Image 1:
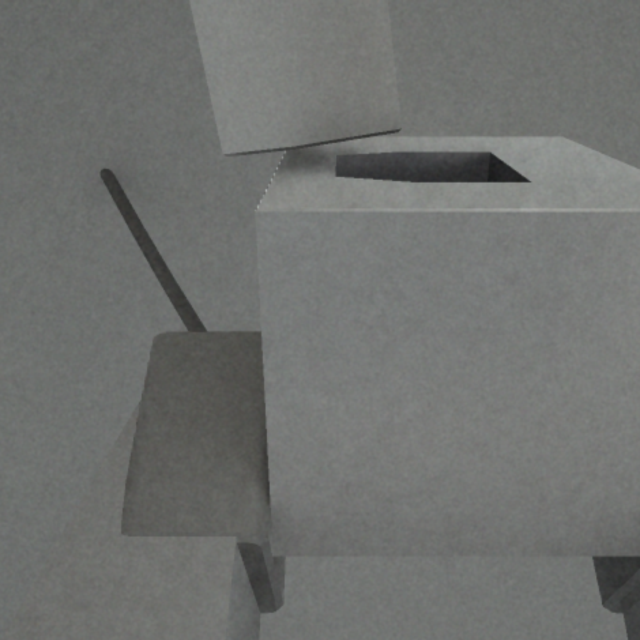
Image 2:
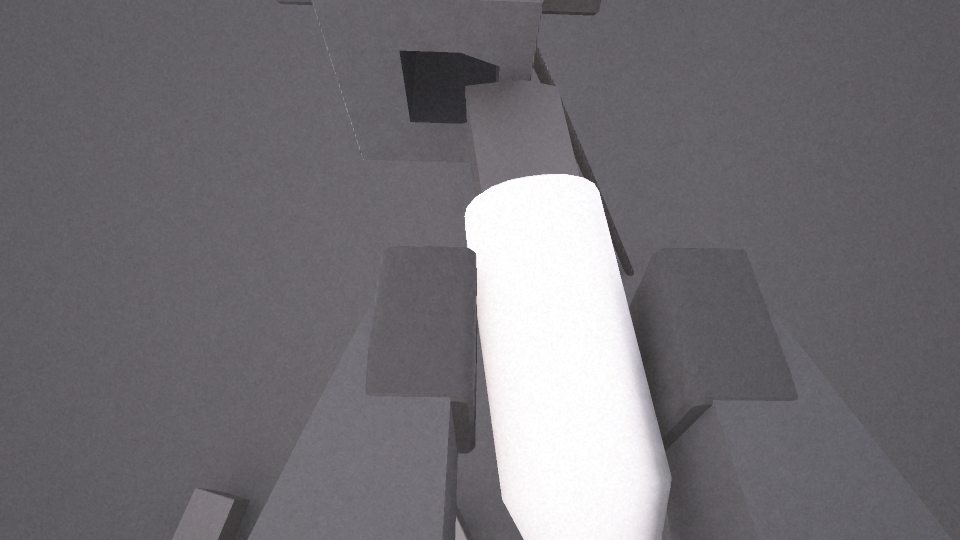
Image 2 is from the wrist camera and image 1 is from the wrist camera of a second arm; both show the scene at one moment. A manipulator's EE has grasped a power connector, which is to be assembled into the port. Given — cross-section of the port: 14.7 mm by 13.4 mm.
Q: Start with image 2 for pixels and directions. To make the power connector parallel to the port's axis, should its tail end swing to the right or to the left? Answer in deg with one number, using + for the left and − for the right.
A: 9

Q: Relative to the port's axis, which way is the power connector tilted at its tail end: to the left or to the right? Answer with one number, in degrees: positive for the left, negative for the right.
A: -9

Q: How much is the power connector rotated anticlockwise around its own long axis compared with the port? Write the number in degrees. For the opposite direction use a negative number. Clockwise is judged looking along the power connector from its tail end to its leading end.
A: 2

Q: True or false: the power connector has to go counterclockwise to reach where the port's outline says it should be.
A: False.

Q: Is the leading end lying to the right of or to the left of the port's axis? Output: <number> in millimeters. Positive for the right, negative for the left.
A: 8.7

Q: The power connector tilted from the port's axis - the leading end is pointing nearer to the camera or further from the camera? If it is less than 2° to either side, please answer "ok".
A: ok

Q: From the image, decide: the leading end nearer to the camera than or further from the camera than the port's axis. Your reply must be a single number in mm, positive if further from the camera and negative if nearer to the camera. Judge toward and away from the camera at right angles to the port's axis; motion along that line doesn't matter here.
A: 2.2

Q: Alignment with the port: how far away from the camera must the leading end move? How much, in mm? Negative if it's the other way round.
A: -2.2
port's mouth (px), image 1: (422, 165)
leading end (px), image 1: (311, 135)
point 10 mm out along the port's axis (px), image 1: (429, 21)
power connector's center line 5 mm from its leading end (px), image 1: (300, 67)
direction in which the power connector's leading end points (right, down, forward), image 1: [0.15, 0.89, 0.42]
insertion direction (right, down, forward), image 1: [0.00, 0.91, 0.42]
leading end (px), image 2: (509, 113)
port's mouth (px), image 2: (451, 91)
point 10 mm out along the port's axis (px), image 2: (448, 148)
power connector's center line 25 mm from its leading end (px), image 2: (539, 268)
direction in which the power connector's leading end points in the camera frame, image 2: [-0.13, -0.92, 0.37]
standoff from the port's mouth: 2.0 mm
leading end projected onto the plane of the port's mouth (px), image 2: (509, 103)
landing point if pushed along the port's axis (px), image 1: (311, 160)

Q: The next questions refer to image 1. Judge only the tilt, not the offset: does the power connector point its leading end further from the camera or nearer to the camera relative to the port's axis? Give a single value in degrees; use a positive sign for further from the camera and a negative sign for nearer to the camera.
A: 0

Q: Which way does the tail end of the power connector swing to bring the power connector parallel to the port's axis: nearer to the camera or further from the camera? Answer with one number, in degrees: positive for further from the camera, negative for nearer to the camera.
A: 0
